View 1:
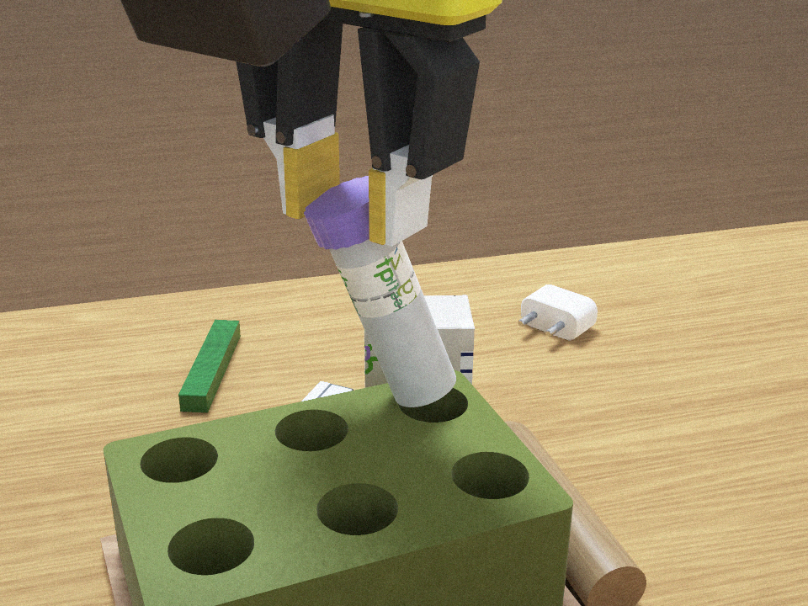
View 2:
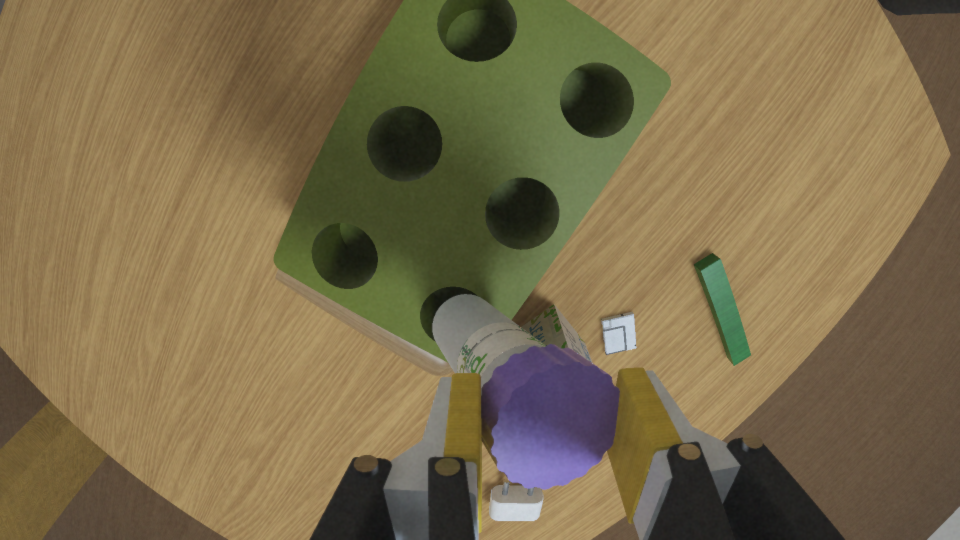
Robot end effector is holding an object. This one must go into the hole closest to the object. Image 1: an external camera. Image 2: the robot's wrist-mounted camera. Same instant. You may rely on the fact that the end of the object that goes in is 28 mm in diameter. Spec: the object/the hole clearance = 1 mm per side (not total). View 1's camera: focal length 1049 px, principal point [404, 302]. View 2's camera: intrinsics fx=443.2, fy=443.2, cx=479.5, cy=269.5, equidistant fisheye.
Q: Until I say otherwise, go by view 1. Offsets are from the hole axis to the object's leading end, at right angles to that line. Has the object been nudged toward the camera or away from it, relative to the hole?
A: Away from it
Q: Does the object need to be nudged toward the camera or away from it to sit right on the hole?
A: Toward it
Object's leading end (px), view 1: [426, 388]
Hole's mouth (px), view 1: [433, 402]
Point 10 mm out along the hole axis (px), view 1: [433, 382]
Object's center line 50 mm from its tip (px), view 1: [385, 291]
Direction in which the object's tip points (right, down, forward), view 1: [0.34, 0.83, 0.43]
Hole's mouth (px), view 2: [453, 317]
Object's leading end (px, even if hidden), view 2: [464, 325]
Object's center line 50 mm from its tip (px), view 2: [501, 366]
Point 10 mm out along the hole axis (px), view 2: [452, 329]
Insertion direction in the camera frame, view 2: [0.01, -0.36, 0.93]
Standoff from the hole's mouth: 4.6 mm
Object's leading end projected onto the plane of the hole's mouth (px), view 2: [464, 320]
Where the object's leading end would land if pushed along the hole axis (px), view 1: [426, 397]
